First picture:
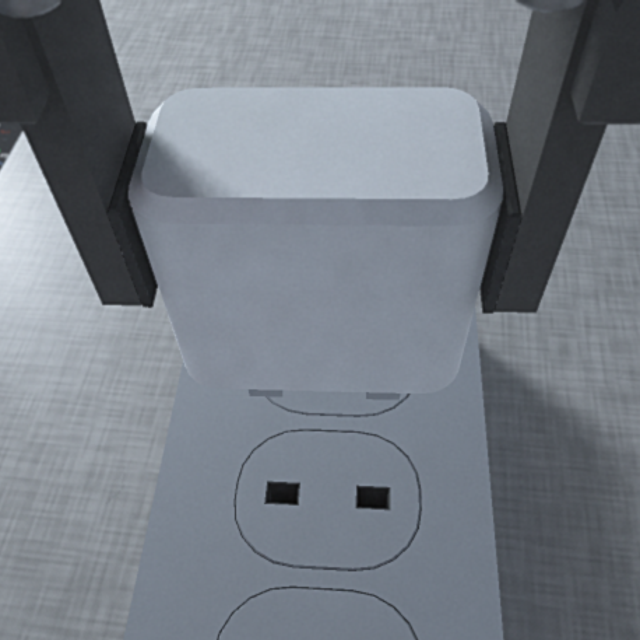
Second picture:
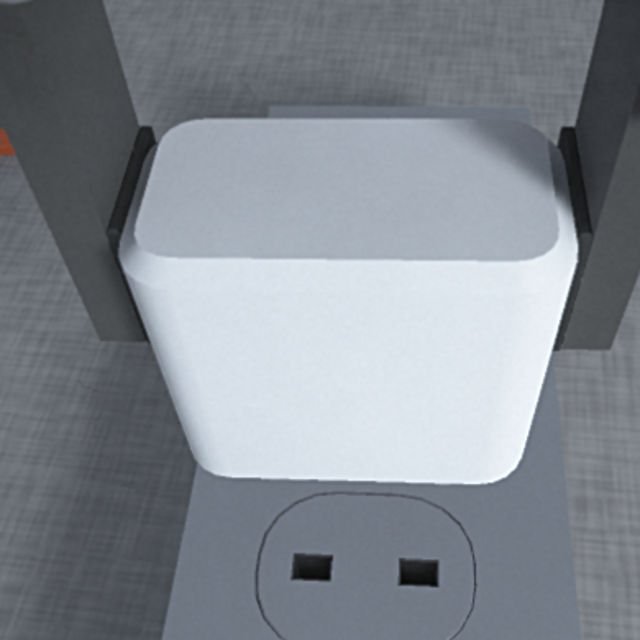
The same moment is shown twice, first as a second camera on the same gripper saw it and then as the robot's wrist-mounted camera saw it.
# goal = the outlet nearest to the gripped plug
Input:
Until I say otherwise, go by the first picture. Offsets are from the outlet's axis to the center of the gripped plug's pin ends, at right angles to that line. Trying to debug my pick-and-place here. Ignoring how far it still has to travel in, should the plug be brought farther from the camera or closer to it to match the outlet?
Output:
Closer

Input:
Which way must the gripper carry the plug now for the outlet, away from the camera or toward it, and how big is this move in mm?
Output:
Toward the camera, 2.3 mm.

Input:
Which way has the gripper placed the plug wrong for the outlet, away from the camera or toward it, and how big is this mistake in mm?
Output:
Away from the camera, 2.3 mm.
